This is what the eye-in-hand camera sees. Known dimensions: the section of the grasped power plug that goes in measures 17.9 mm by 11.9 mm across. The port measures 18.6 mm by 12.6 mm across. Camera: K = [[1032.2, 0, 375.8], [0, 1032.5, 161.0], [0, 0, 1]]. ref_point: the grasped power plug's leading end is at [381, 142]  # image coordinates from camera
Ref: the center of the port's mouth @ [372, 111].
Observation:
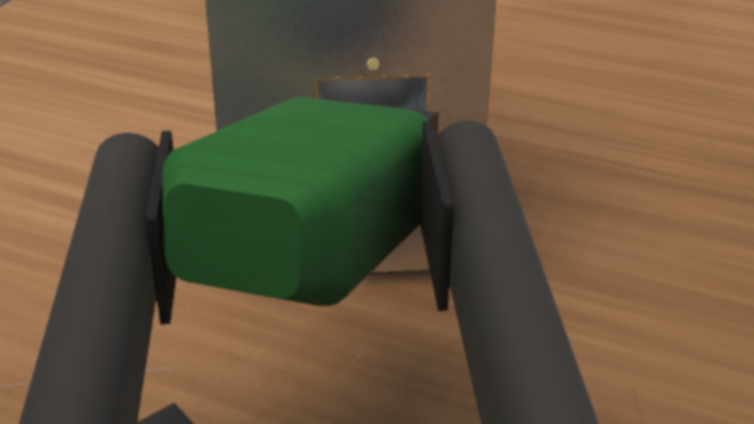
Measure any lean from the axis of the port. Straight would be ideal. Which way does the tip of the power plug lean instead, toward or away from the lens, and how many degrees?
Away from the lens, 21°
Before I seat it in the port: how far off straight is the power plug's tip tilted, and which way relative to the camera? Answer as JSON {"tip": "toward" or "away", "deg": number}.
{"tip": "away", "deg": 21}
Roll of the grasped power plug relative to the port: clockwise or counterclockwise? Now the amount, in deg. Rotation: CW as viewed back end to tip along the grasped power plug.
0 deg
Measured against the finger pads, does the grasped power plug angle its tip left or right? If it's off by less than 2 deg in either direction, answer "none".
Right
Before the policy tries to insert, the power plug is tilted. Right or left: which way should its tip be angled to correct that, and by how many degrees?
Left, 21 degrees
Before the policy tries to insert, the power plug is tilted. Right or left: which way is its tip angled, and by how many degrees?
Right, 21 degrees
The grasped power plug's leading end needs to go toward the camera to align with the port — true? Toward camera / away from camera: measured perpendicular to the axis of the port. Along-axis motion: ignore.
No
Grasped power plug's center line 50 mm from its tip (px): [232, 240]
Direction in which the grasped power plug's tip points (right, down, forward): [0.33, -0.23, 0.91]
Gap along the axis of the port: 18.7 mm
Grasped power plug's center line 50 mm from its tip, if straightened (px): [420, 366]
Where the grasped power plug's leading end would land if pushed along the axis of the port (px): [372, 86]
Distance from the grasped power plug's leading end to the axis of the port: 4.7 mm
